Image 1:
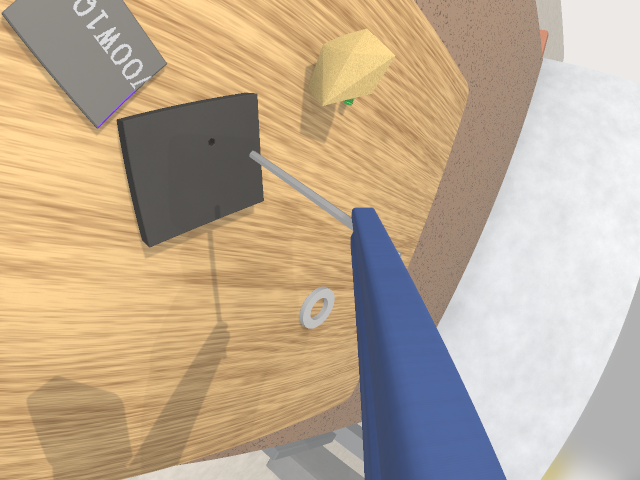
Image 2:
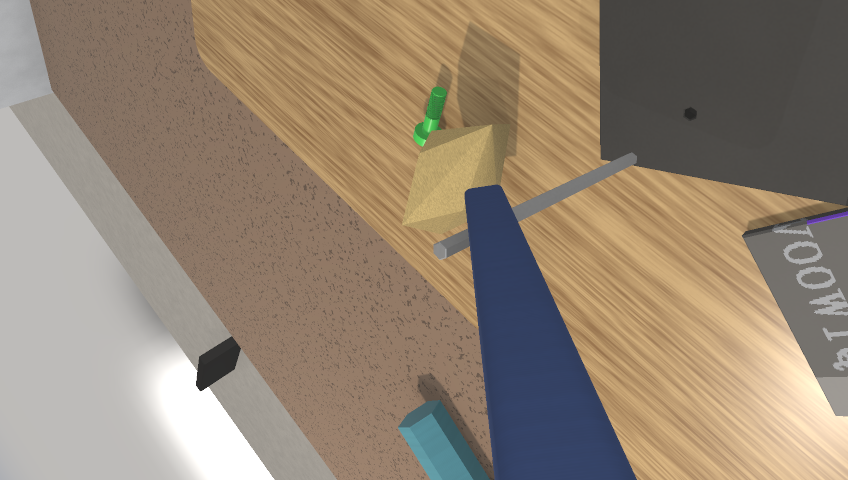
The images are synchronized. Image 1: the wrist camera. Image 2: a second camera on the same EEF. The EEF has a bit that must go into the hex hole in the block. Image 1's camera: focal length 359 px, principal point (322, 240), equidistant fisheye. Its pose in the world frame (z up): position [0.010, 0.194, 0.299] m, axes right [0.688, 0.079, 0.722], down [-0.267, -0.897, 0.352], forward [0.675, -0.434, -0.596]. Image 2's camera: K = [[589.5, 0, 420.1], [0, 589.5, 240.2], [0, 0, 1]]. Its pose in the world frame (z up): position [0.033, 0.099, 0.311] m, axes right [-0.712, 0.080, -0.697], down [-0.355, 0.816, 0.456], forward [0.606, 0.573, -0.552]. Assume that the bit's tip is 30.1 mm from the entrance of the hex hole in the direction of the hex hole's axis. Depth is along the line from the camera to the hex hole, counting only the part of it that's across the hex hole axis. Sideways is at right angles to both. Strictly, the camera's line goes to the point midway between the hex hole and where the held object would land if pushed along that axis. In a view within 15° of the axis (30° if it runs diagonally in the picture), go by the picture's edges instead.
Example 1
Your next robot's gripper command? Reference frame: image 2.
Swing the bit's tail end 5 degrees down in the image and 10 degrees farther from the camera, pivoting on its tip. Then push it straight in.
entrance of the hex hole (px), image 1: (211, 142)
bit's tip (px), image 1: (252, 154)
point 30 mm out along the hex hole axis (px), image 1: (252, 154)
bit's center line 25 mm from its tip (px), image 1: (294, 183)
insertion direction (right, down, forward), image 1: [-0.72, -0.35, 0.60]
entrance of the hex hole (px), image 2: (690, 113)
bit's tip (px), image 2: (631, 158)
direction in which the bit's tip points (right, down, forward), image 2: [0.67, -0.30, 0.68]
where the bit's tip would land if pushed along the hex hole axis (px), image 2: (689, 114)
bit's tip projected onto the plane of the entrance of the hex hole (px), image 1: (211, 142)
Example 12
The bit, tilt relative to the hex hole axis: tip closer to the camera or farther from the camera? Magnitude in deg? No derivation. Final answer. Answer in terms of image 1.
2 degrees closer
